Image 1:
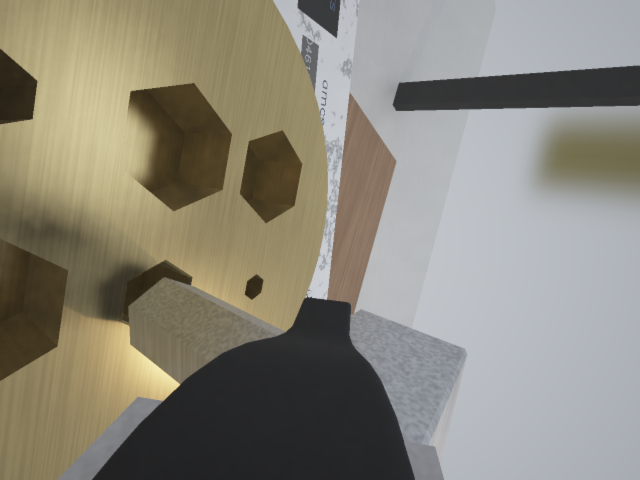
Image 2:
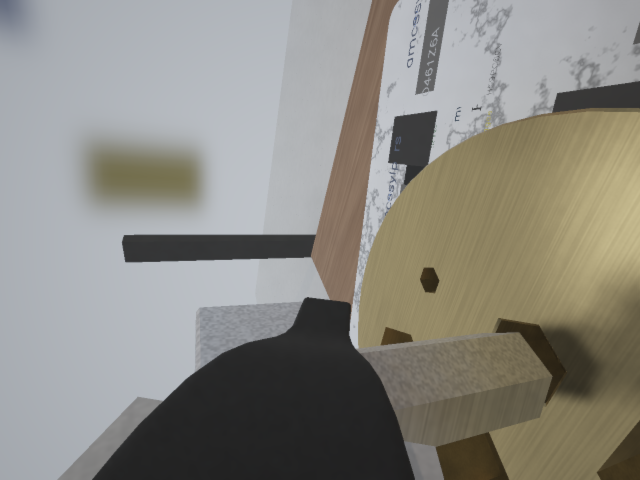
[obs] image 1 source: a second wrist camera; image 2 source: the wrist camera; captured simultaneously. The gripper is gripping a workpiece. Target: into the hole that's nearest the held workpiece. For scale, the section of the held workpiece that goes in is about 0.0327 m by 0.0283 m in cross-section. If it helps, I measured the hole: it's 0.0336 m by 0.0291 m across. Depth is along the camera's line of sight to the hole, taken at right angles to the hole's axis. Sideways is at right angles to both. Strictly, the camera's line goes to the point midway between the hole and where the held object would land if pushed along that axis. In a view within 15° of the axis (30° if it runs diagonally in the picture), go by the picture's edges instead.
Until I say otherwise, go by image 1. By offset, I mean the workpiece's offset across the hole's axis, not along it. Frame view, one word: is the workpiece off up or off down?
down

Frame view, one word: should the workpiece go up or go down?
up

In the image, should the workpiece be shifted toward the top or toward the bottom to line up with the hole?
Toward the top

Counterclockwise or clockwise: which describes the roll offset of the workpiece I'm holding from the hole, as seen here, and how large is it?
Counterclockwise, 11°.

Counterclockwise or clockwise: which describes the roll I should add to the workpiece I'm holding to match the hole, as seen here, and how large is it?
Clockwise, 11°.

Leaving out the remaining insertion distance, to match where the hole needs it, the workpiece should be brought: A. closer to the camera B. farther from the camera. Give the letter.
B

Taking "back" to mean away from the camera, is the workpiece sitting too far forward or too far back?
too far forward
